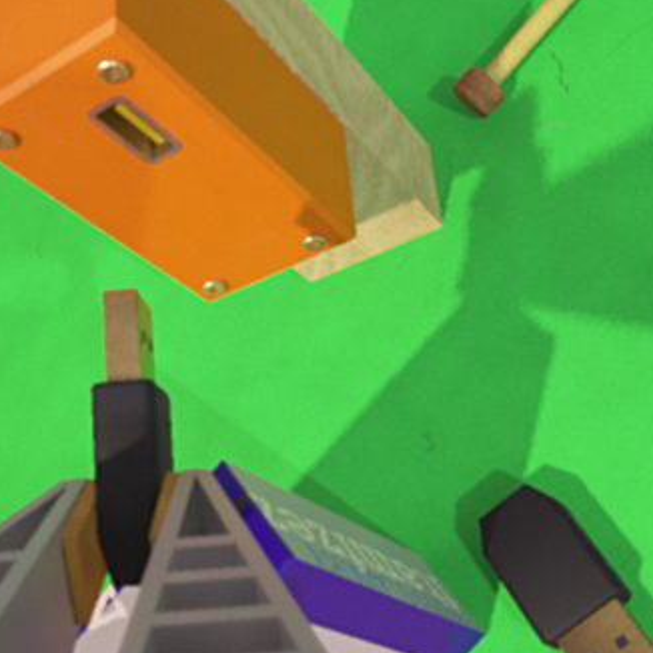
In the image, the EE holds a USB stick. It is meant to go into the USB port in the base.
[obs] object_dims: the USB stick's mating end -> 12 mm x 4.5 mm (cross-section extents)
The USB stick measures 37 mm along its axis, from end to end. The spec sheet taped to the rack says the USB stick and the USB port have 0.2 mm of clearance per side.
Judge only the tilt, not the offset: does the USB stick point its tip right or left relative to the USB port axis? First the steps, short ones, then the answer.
Tip at [128, 299]
30 mm back along its center line: [139, 528]
If it were straight, that would be at [125, 514]
The difference has a component of 13.6 px right
At about 8.21 px/mm, that's 13.6 / 8.21 = 1.7 mm
Its rear end leans asin(1.7 / 30) = 3° that way, so its tip points left
Answer: Left
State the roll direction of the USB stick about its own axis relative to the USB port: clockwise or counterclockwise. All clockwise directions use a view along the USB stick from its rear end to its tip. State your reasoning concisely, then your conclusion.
Across its tip, its midline runs from [111, 301] to [144, 298]
Matched to the USB port, that would run from [115, 303] to [141, 296]
So it's rolled about 31° clockwise
Answer: Clockwise
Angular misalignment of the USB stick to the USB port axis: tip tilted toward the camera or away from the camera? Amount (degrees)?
Toward, 18°
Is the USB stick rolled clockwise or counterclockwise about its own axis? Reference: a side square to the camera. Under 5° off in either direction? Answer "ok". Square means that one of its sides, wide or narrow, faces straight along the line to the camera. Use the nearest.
Counterclockwise
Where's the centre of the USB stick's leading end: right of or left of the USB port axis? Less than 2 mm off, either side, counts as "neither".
neither
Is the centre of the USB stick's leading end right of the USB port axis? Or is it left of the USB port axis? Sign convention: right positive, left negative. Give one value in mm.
-0.9
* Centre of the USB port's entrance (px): [136, 131]
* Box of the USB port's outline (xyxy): [93, 100, 176, 160]
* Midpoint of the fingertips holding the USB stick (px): [140, 512]
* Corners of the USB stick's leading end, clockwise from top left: [101, 290], [136, 287], [152, 308], [120, 311]
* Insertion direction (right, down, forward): [-0.05, -0.89, 0.46]
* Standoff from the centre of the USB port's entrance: 29.0 mm
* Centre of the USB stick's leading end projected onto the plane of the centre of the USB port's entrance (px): [129, 130]
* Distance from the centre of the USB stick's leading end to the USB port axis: 0.9 mm
